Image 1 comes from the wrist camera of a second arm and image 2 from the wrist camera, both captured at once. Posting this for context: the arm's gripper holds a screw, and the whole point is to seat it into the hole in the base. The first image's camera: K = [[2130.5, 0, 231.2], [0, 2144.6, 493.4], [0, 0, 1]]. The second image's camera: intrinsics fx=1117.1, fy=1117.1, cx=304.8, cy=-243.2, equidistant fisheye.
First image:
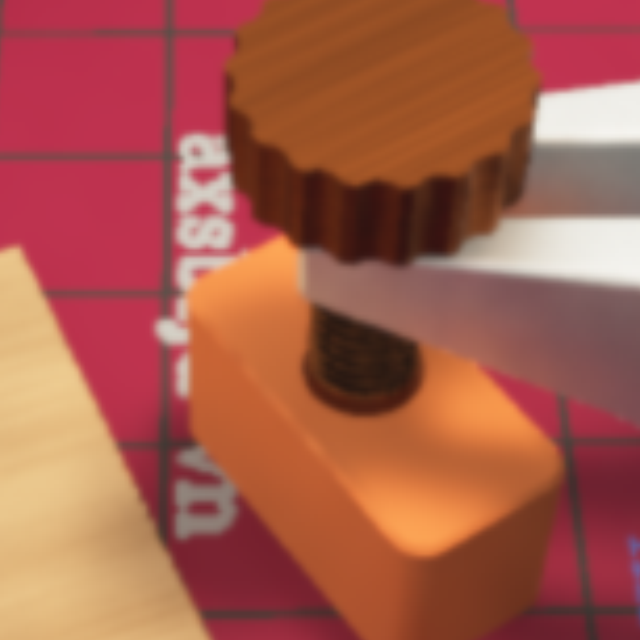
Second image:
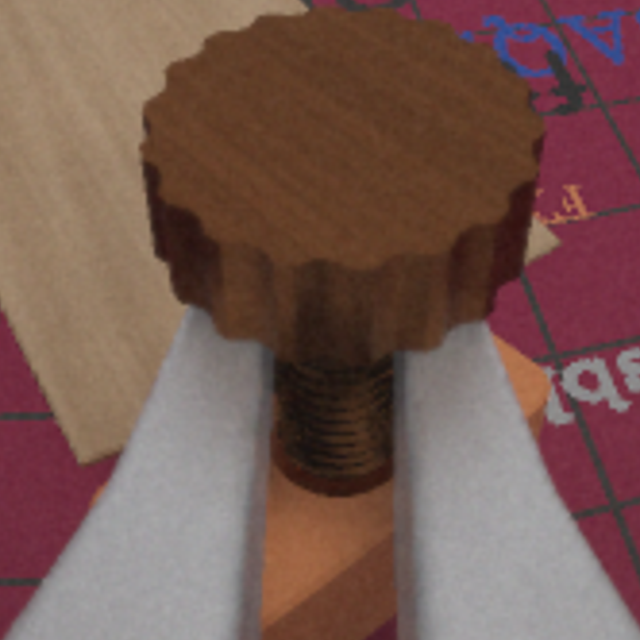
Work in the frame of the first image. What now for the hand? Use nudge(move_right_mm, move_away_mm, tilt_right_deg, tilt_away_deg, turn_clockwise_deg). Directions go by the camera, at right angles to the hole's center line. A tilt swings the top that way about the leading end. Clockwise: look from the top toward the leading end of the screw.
nudge(0.2, 0.0, 0, 0, 0)
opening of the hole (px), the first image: (363, 368)
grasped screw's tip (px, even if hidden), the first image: (362, 360)
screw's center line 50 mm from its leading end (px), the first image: (381, 97)
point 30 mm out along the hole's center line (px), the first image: (374, 220)
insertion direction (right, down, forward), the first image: [0.00, 0.59, 0.80]
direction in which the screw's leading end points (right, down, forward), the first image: [0.00, 0.59, 0.81]
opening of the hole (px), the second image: (339, 440)
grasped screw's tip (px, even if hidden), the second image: (339, 431)
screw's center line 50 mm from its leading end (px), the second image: (341, 151)
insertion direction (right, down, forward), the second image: [0.01, 0.93, 0.38]
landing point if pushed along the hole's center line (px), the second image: (339, 438)
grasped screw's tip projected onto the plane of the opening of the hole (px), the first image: (361, 368)
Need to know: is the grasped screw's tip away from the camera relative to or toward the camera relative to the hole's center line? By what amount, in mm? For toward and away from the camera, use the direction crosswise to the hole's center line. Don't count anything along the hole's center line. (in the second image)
away, 0.2 mm
